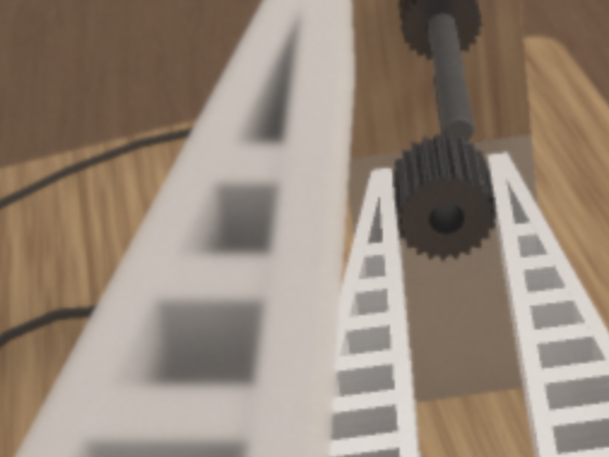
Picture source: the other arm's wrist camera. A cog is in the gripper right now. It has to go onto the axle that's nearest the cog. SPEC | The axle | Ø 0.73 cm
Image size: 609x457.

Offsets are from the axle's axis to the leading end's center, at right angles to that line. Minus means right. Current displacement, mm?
5.8 mm

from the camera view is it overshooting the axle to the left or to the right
to the left

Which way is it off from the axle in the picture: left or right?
Left
